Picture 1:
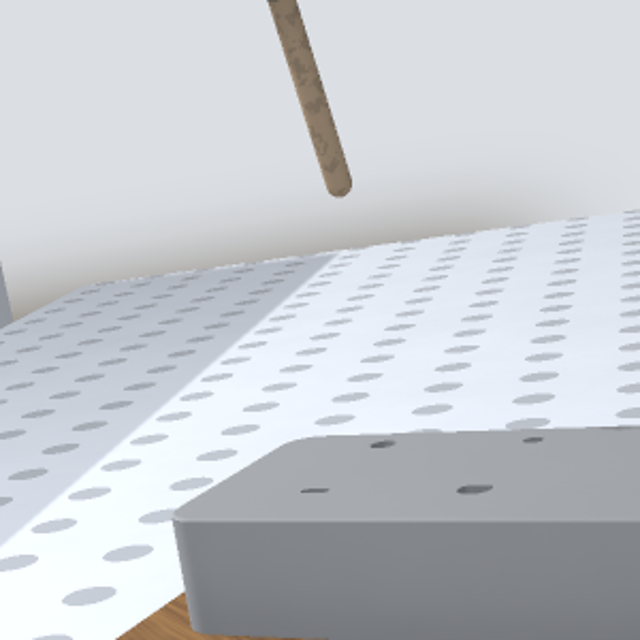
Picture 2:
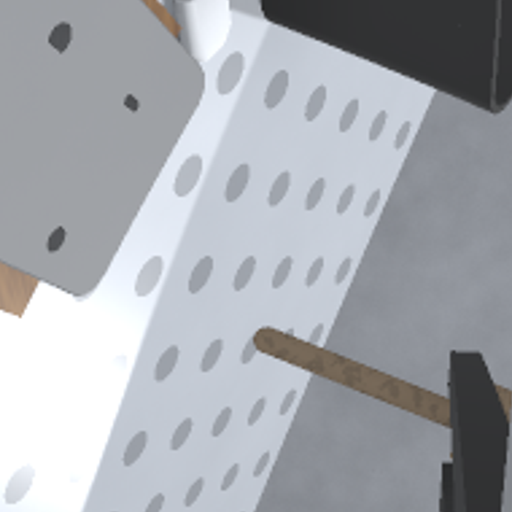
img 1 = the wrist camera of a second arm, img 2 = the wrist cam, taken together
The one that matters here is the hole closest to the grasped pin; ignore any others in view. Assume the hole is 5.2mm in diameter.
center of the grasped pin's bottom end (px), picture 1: (343, 196)
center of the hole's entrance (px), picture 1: (383, 444)
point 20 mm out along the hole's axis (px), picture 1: (370, 337)
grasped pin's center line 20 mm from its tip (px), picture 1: (306, 79)
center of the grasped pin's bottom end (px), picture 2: (254, 335)
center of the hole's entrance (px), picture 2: (56, 239)
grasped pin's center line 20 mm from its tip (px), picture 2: (360, 377)
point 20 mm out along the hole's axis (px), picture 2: (136, 282)
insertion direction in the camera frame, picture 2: [-0.87, -0.45, 0.20]
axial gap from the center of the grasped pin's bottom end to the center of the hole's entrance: 44.9 mm
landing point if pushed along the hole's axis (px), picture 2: (63, 234)
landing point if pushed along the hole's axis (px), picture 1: (373, 446)
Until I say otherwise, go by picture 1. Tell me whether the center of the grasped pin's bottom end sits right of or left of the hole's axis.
left
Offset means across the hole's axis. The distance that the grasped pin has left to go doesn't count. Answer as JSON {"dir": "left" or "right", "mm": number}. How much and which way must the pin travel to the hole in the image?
{"dir": "right", "mm": 1.9}
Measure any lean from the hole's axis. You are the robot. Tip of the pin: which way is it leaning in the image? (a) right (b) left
a
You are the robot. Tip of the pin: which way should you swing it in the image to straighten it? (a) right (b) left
b
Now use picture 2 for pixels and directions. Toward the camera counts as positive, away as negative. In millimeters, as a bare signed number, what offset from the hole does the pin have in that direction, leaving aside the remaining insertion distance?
-1.4
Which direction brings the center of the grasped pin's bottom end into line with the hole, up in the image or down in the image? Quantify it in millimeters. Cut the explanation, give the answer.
down, 1.5 mm
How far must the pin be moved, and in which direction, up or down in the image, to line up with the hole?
1.5 mm down
